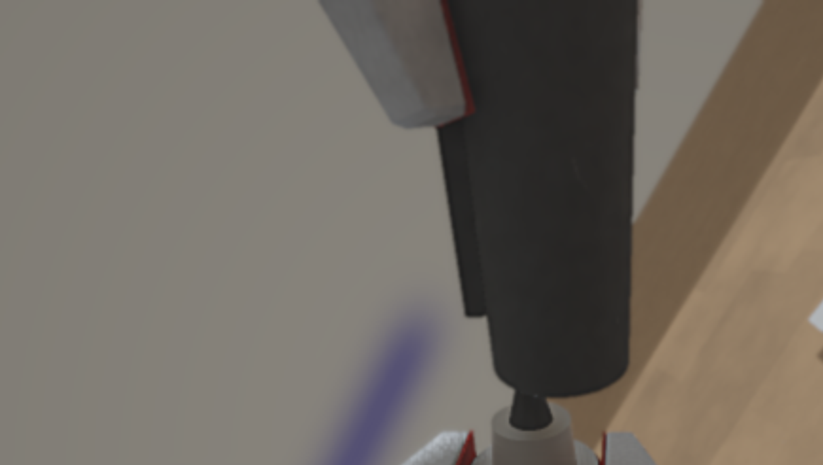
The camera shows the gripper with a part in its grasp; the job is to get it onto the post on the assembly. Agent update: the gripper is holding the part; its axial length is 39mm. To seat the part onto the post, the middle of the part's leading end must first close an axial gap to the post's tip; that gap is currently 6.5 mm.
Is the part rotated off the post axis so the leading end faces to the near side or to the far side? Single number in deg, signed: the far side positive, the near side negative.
5
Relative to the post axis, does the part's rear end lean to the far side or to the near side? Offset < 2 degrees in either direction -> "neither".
Near side
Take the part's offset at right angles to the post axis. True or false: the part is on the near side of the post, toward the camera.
True
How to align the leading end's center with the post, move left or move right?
Left
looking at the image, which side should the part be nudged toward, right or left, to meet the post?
left
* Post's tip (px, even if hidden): (528, 386)
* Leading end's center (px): (561, 362)
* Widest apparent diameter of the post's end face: 28 px
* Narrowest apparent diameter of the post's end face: 12 px
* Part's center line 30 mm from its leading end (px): (547, 92)
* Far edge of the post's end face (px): (528, 380)
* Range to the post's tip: 9.3 cm
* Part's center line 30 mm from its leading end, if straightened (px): (548, 88)
